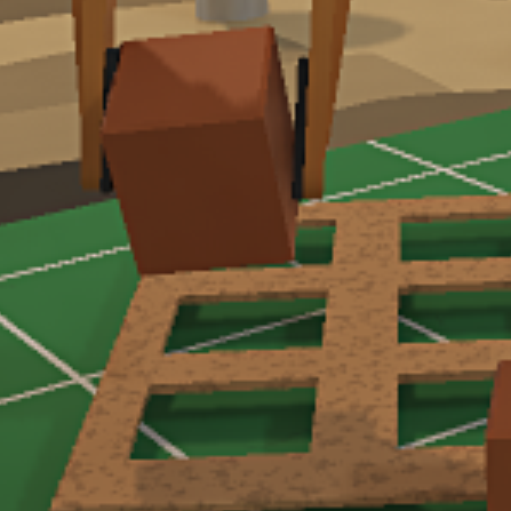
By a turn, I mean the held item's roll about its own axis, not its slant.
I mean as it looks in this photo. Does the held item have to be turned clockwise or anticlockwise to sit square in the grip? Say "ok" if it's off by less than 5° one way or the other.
ok
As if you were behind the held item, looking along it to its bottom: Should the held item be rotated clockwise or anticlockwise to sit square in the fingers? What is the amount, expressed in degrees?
1° anticlockwise
